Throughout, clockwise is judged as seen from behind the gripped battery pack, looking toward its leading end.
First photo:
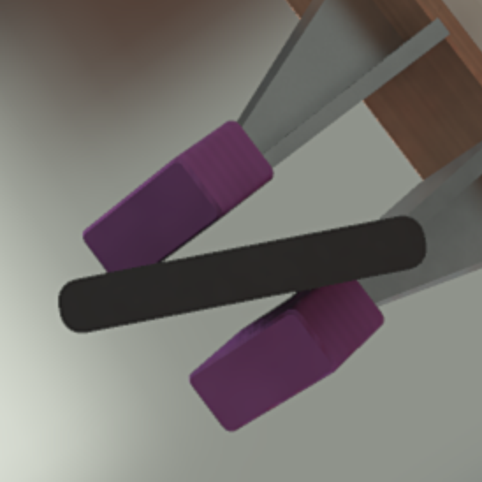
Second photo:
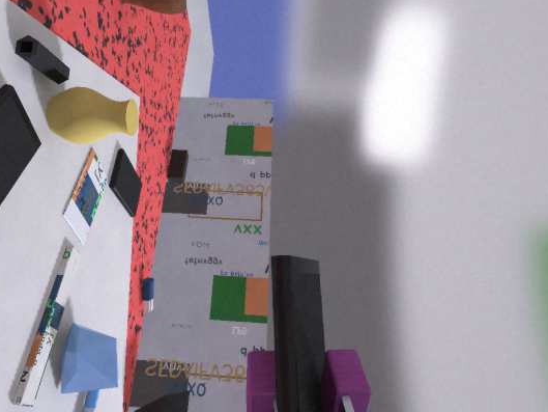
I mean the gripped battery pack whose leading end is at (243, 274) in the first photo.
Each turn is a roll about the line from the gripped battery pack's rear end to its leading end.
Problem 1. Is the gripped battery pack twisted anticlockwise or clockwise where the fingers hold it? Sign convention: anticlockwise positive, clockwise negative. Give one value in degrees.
26
